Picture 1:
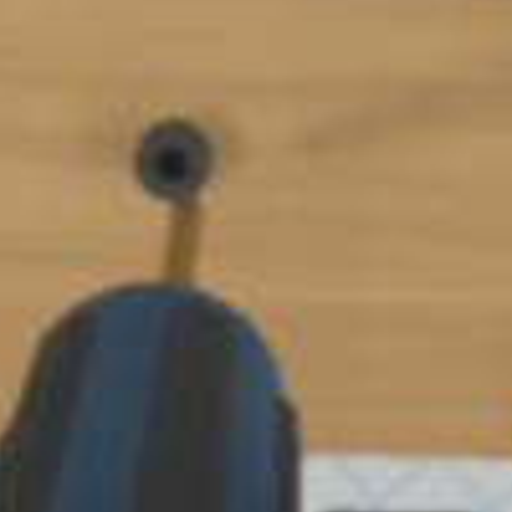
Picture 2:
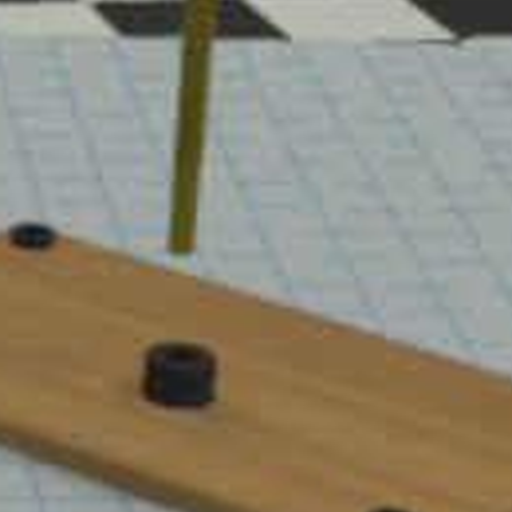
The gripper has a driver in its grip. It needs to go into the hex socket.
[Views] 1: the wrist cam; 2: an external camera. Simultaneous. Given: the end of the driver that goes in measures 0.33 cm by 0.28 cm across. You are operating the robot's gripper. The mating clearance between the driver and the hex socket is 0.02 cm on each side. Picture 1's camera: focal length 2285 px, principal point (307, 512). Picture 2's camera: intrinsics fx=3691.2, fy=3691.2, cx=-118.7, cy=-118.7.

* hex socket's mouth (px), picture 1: (171, 165)
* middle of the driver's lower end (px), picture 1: (188, 208)
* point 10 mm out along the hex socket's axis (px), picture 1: (165, 184)
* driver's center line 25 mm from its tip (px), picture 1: (176, 278)
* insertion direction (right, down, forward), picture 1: [0.01, -0.32, 0.95]
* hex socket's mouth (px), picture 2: (180, 353)
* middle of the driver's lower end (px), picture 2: (180, 251)
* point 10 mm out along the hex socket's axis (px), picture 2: (186, 267)
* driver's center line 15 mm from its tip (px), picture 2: (191, 118)
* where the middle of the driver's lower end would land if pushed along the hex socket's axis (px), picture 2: (174, 342)
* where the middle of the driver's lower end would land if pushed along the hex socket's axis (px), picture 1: (194, 187)

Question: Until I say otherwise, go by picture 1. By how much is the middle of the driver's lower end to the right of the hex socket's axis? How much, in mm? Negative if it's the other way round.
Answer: 2

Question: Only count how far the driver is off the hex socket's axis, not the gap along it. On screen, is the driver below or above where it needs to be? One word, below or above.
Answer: below

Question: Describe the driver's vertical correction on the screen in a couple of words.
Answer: Move it up

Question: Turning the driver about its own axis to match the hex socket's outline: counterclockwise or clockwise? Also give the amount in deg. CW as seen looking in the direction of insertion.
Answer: Unclear from this view: probably between 30° clockwise and 8° counterclockwise. A closer look or another angle would help.

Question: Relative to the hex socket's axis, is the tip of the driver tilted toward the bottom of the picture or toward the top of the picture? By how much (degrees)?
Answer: 3° up

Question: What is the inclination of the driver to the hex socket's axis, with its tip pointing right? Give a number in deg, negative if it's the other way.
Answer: -1

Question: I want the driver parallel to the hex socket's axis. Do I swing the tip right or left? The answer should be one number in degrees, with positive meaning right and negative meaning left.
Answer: 1

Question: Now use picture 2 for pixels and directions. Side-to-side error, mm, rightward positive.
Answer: -1 mm
